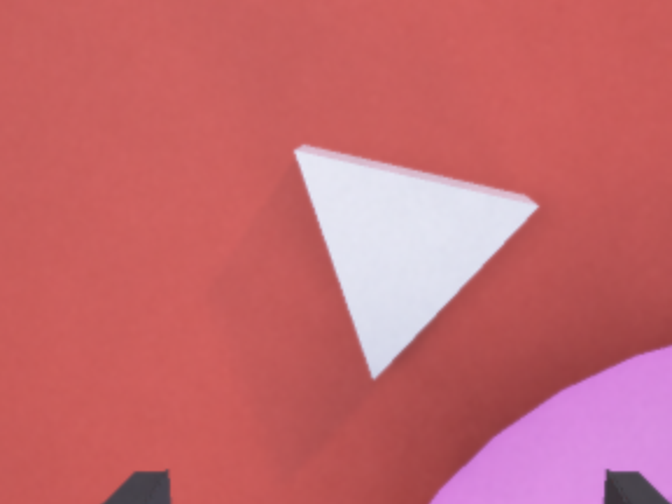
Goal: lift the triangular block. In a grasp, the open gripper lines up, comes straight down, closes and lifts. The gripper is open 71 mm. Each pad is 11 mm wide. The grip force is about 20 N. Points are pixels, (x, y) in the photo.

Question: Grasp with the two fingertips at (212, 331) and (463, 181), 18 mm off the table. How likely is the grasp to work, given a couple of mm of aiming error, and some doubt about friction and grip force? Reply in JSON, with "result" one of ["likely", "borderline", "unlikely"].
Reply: {"result": "unlikely"}
